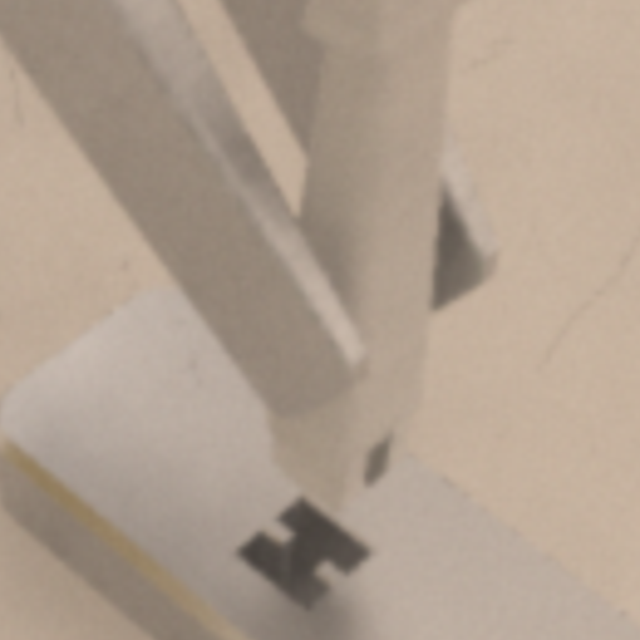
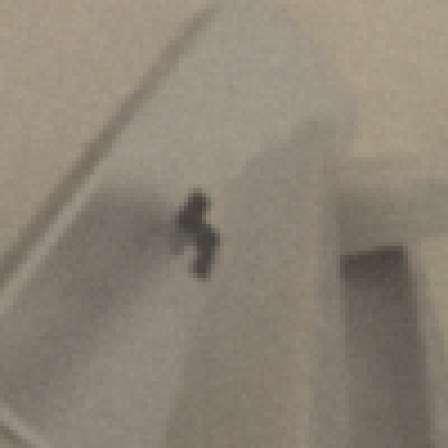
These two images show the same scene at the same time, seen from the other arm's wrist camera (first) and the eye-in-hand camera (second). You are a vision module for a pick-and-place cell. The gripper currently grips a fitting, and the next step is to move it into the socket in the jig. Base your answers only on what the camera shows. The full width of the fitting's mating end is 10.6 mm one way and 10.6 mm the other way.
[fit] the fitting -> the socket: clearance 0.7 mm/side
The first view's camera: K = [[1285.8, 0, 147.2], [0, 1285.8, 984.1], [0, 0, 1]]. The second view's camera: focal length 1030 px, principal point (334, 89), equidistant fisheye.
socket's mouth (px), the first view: (304, 549)
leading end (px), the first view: (336, 477)
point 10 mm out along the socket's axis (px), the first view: (313, 491)
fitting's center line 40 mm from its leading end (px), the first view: (378, 130)
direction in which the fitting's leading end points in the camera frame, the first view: [0.04, 0.38, 0.92]
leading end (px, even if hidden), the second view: (233, 215)
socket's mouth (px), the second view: (203, 236)
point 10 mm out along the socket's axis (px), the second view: (237, 231)
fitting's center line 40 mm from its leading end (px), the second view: (401, 199)
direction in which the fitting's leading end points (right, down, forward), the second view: [-0.62, 0.15, 0.77]
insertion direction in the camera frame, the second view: [-0.64, 0.19, 0.74]
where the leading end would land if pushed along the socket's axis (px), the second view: (196, 221)
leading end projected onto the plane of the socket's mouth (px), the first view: (324, 541)
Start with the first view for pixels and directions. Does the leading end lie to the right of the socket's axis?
yes
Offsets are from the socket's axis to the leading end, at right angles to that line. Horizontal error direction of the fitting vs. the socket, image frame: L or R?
R
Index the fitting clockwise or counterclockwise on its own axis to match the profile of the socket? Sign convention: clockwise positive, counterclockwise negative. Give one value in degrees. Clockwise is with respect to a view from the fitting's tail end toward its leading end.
0
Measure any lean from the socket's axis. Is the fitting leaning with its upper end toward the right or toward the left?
Its upper end is leaning toward the left.
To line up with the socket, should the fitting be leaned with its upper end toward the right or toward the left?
Its upper end should be leaned toward the right.
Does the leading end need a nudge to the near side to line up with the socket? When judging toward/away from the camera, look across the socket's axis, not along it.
yes
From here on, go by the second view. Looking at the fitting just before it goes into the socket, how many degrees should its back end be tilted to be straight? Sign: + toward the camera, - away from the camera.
-2°
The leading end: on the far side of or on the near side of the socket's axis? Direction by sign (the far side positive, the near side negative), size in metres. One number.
-0.0011
